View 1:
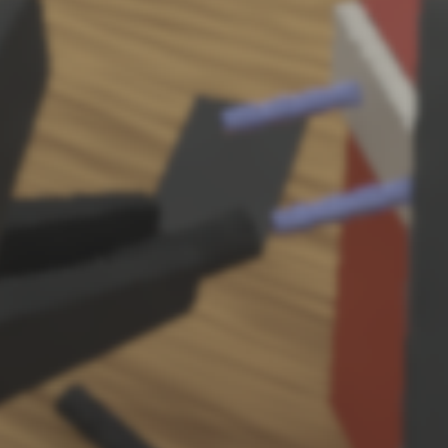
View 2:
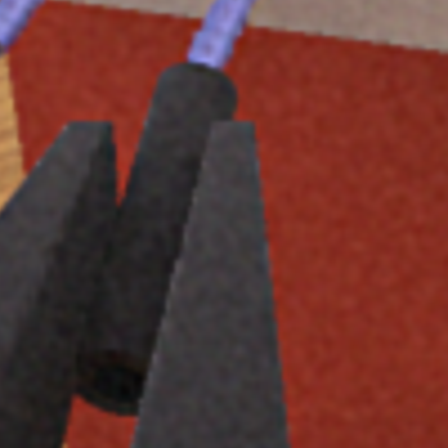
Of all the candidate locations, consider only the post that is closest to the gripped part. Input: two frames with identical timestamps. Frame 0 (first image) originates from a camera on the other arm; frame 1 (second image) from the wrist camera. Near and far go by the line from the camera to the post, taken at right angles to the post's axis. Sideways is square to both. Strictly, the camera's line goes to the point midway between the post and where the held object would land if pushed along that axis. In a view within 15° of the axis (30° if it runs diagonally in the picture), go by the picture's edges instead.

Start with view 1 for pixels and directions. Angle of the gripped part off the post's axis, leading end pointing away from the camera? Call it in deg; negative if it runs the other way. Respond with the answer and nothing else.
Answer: 2
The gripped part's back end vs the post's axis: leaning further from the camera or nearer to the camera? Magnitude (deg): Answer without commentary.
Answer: Nearer, 2°
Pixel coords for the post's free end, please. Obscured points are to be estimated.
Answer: (274, 225)
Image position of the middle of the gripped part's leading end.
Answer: (250, 231)
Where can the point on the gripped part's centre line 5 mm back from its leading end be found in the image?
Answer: (220, 243)
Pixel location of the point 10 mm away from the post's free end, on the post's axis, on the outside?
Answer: (210, 241)
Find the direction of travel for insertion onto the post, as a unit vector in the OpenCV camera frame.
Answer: [0.90, -0.18, 0.39]
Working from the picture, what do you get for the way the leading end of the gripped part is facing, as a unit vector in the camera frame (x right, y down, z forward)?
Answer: [0.85, -0.27, 0.44]
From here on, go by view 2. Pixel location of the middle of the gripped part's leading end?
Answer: (197, 92)
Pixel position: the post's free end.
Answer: (199, 76)
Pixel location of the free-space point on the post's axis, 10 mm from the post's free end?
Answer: (170, 136)
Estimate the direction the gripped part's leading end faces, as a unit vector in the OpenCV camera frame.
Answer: [0.08, -0.62, 0.78]
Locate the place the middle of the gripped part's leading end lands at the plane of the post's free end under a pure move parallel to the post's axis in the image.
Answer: (208, 68)
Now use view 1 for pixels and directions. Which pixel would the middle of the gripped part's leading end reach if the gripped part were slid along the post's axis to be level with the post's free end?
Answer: (276, 225)
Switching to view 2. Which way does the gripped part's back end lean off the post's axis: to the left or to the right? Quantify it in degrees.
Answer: Right, 7°
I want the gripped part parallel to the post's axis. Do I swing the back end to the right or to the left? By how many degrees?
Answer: Left, 7°
